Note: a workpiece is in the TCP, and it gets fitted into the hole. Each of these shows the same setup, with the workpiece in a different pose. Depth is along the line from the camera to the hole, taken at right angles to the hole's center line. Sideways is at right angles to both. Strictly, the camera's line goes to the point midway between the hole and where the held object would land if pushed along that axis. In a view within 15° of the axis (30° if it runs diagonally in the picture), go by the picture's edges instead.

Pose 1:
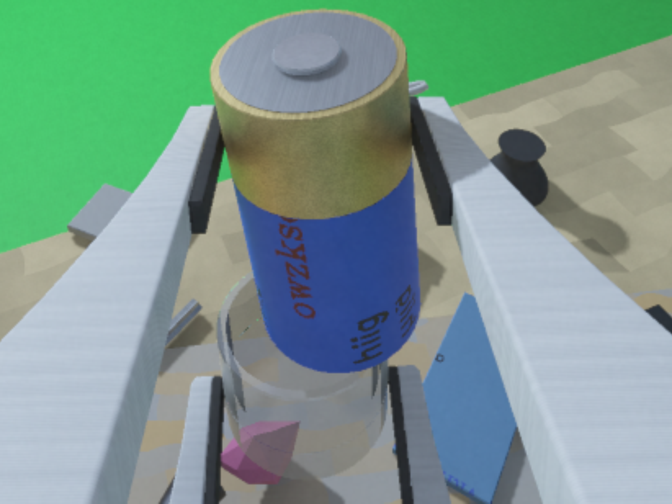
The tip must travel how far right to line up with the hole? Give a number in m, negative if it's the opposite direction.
-0.0084
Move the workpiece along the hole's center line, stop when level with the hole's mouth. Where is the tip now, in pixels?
[341, 329]

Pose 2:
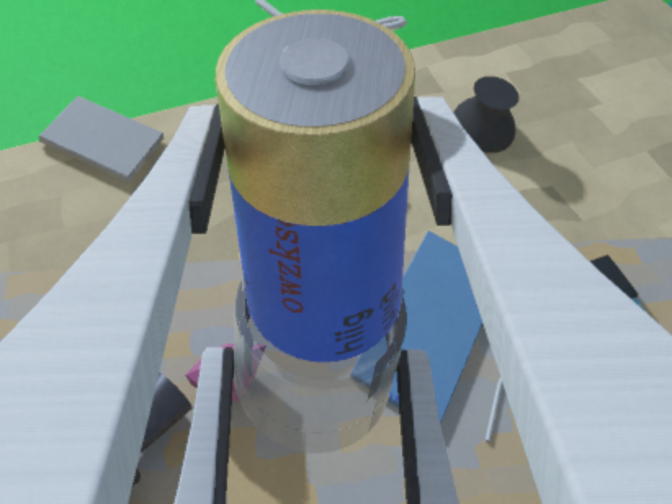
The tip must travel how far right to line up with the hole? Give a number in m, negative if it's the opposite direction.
0.0000
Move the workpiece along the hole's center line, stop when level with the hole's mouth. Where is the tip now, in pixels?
[321, 305]

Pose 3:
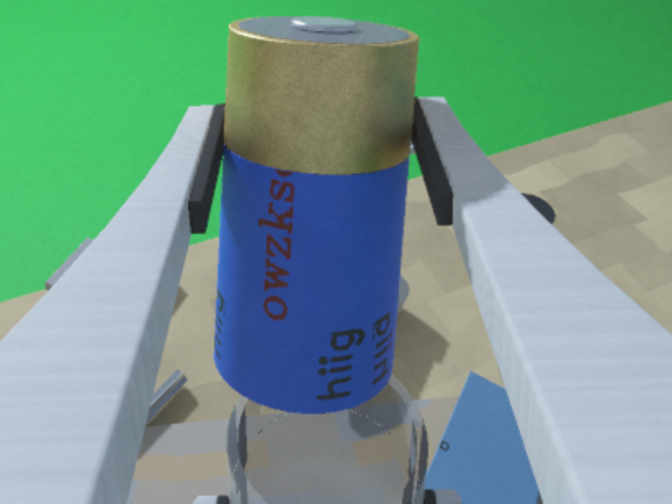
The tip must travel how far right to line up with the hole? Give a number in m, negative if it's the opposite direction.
0.0046
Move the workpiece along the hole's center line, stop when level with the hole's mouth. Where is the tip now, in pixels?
[303, 410]

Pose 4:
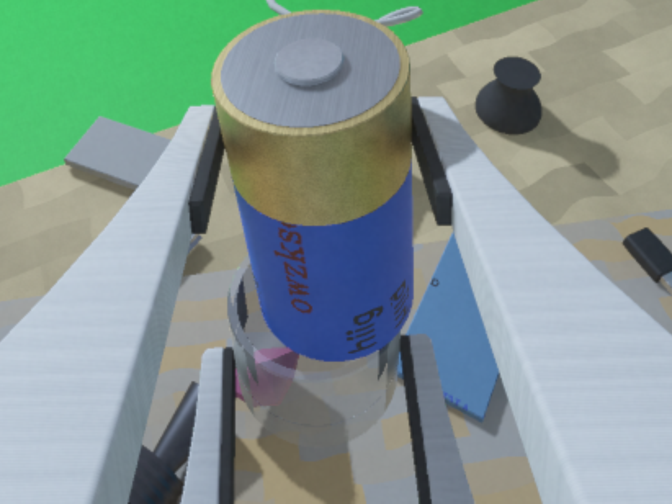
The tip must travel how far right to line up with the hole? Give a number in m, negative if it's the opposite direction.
-0.0047
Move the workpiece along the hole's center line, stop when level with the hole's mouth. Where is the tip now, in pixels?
[335, 294]

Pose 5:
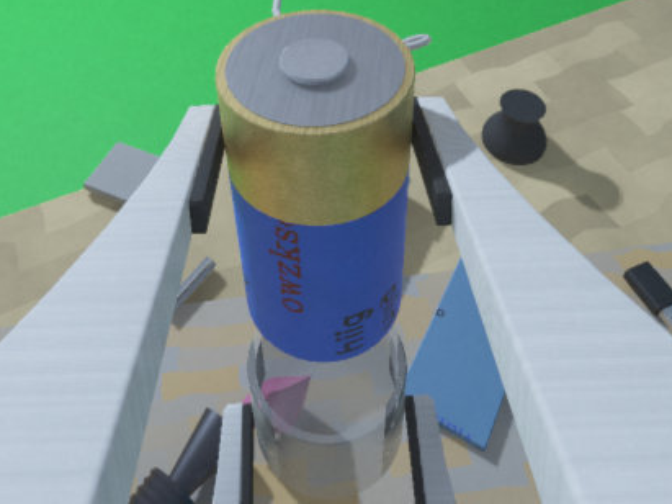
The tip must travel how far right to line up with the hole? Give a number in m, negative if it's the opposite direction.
0.0000
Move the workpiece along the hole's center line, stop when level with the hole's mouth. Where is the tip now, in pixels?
[326, 360]

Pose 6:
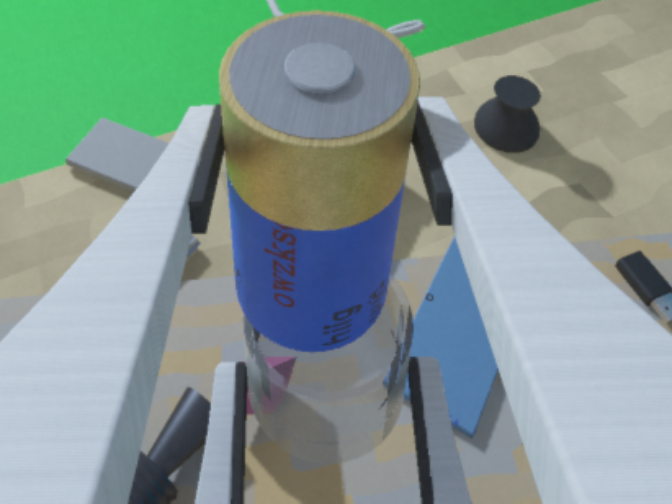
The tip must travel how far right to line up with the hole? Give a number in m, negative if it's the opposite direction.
0.0038
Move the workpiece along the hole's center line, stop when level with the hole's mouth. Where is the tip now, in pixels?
[311, 303]

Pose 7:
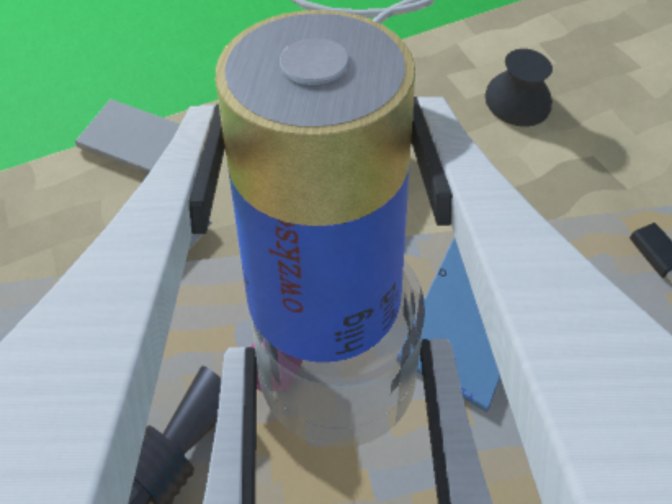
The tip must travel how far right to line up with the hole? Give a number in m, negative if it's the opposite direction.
0.0029
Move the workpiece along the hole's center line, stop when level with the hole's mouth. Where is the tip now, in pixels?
[323, 299]

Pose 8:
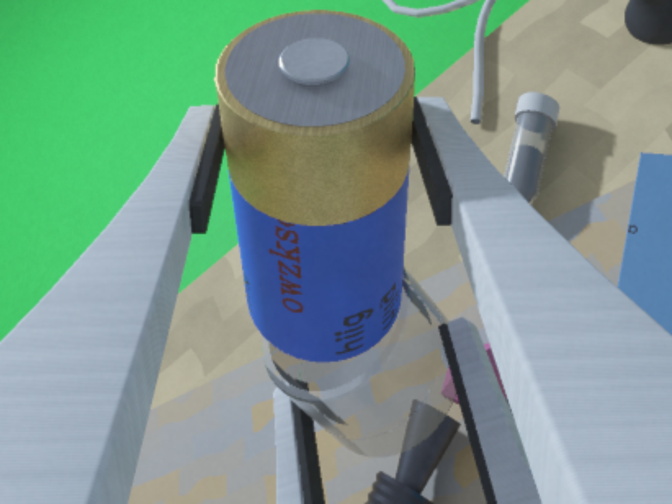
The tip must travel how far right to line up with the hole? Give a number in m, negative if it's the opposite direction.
-0.0022
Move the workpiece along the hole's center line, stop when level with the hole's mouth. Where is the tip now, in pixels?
[343, 309]
